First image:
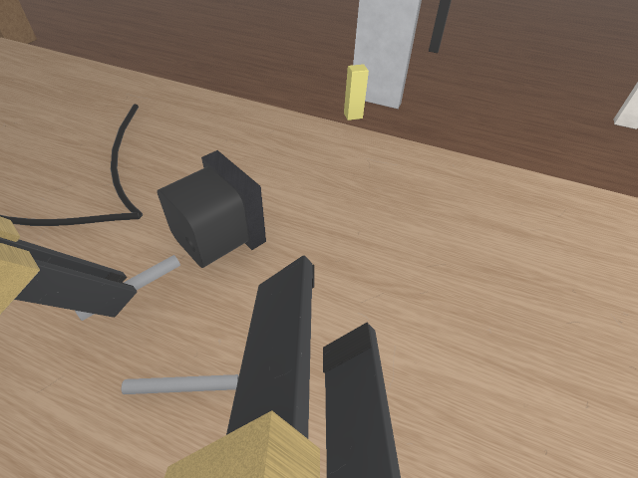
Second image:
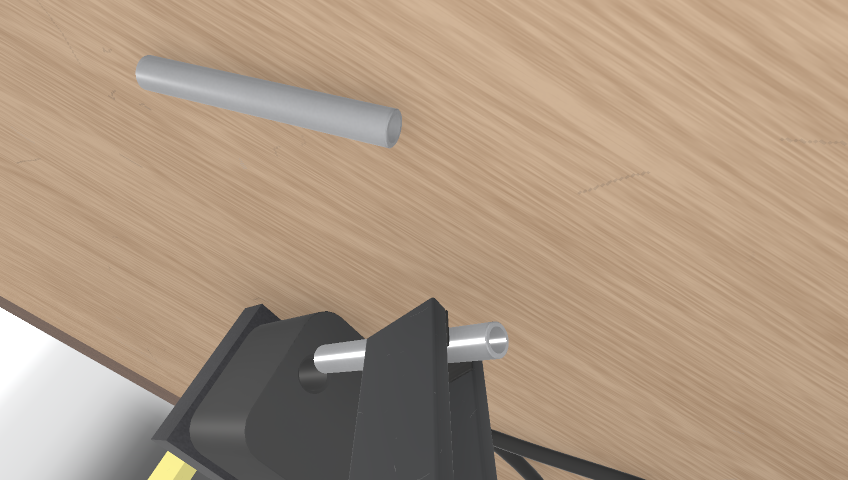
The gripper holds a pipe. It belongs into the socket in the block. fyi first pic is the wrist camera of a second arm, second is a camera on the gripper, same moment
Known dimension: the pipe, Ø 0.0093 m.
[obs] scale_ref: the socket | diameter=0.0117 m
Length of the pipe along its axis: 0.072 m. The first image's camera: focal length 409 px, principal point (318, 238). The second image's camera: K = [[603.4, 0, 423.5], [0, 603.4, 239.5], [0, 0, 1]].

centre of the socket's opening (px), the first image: (190, 244)
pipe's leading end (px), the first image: (177, 260)
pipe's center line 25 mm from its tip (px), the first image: (145, 277)
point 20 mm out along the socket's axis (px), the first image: (166, 257)
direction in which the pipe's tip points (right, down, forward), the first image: [0.76, -0.48, 0.44]
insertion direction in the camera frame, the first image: [0.74, -0.49, 0.46]
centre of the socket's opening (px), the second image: (315, 373)
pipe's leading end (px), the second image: (325, 358)
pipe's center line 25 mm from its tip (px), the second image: (374, 353)
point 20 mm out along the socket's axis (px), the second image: (348, 370)
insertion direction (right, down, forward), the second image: [-0.68, 0.21, 0.70]
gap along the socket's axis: 1.56 cm
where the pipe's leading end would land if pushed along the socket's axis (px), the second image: (300, 362)
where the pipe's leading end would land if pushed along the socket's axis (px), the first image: (195, 249)
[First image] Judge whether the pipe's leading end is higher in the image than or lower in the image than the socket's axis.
lower
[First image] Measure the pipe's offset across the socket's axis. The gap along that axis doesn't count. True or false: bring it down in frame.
False
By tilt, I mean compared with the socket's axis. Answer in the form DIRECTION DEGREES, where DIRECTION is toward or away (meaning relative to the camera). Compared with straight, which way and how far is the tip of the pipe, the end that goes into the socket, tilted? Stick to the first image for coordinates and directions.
toward 1.7
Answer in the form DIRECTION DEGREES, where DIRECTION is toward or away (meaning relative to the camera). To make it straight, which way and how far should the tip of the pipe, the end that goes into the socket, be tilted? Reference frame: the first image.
away 1.7
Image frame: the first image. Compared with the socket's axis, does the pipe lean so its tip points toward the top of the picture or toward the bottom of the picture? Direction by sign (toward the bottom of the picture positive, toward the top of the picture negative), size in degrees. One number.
+0.6
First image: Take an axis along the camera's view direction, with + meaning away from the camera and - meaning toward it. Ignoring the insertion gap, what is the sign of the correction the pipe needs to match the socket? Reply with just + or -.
+
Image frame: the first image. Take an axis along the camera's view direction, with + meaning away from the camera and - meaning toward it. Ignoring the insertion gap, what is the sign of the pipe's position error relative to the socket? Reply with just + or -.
-
